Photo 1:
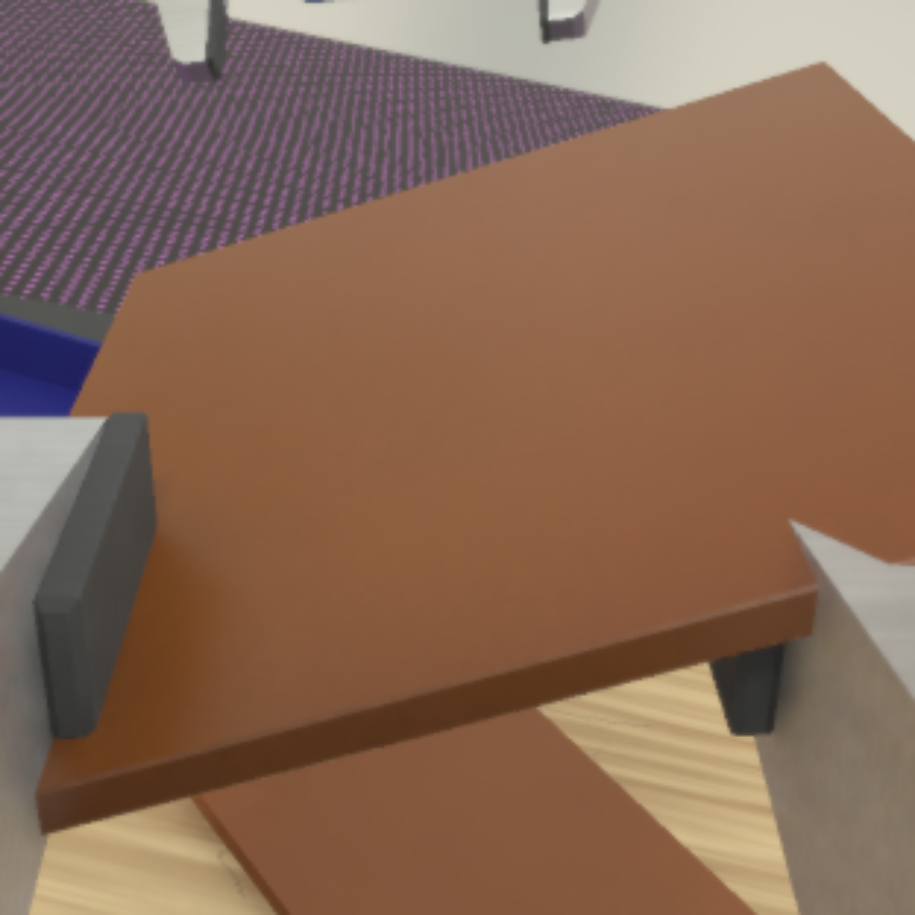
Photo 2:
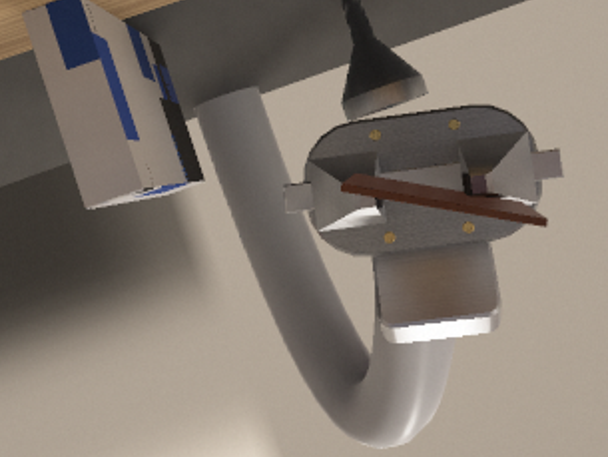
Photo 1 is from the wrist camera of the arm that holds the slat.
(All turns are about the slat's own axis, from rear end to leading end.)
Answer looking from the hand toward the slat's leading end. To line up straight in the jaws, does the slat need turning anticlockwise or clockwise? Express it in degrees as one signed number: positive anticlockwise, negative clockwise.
-17

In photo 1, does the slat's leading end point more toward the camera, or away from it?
Away

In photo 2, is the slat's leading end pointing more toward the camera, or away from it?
Toward
